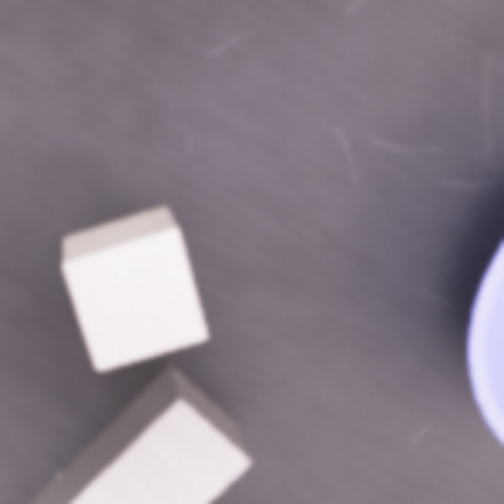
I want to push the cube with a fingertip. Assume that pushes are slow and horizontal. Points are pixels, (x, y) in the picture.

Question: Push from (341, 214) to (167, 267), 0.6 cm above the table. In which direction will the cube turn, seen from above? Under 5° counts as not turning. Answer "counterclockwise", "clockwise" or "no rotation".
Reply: no rotation
